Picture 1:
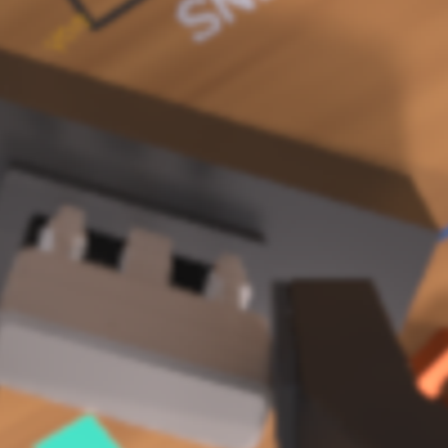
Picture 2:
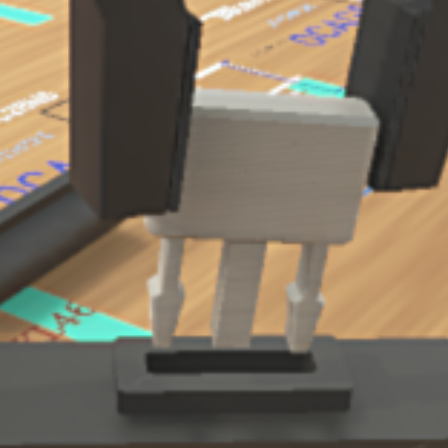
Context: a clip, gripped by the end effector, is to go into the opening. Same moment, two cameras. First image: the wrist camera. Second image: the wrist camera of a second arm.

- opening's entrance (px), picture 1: [121, 262]
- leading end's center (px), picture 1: [146, 251]
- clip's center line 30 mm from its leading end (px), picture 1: [131, 351]
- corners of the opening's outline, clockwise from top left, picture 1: [31, 210], [226, 268], [209, 311], [17, 256]
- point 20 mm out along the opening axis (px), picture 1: [120, 327]
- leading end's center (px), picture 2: [228, 339]
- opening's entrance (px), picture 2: [230, 361]
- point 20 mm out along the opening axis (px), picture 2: [239, 254]
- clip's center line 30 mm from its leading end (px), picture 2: [258, 162]
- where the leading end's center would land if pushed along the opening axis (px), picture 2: [225, 381]
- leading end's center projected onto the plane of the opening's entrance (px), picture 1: [145, 228]

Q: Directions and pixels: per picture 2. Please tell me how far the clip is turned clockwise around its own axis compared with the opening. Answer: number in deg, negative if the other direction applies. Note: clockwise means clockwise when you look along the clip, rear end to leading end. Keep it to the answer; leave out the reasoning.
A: -1

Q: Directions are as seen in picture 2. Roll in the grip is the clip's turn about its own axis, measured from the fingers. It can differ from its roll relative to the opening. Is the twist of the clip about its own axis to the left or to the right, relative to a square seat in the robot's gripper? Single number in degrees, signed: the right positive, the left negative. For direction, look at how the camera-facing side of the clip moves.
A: -18

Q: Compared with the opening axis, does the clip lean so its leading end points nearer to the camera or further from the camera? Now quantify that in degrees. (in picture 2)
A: 0°

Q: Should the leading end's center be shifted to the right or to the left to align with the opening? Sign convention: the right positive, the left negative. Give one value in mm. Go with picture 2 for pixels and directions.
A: 0.6

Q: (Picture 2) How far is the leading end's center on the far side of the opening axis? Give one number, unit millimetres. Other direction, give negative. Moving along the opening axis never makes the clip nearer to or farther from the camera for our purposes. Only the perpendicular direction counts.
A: -6.1

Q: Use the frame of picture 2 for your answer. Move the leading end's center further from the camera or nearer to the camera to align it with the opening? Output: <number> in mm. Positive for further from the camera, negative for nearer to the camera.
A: 6.1

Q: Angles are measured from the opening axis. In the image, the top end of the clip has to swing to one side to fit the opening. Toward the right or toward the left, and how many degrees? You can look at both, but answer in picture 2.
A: Toward the left, 4°

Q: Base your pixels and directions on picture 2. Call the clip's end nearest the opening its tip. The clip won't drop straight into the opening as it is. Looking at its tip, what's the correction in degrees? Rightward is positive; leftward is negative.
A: +4°

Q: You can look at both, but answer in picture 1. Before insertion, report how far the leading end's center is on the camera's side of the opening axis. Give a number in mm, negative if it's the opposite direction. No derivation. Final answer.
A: 5.1
